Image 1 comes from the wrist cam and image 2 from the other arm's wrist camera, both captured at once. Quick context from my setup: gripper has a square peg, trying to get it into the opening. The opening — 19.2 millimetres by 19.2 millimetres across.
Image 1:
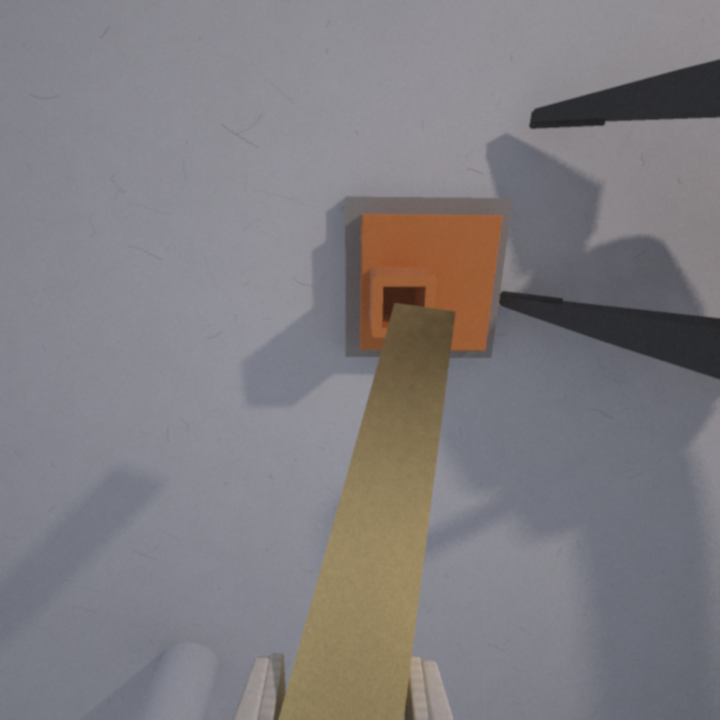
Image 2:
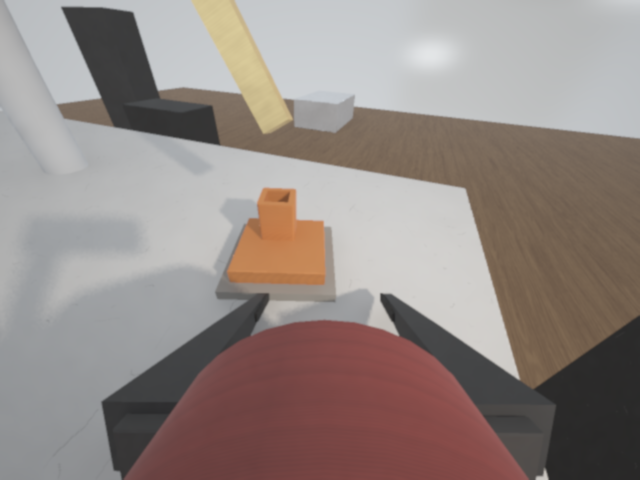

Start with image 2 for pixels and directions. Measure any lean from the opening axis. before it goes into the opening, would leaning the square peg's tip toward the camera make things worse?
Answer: yes
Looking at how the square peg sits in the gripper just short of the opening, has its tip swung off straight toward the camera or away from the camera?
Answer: Its tip has swung 20° toward the camera.
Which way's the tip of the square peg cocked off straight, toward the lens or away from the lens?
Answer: Toward
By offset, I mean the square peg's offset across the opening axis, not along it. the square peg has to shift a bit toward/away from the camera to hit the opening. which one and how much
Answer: away, 1 mm
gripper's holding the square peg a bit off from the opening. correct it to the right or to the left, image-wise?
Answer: to the left
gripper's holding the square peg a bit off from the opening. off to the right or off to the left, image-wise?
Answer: to the right
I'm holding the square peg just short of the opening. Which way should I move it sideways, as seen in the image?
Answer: Left.
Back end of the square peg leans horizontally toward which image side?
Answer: Left
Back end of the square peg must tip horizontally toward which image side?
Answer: Right
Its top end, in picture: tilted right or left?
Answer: left
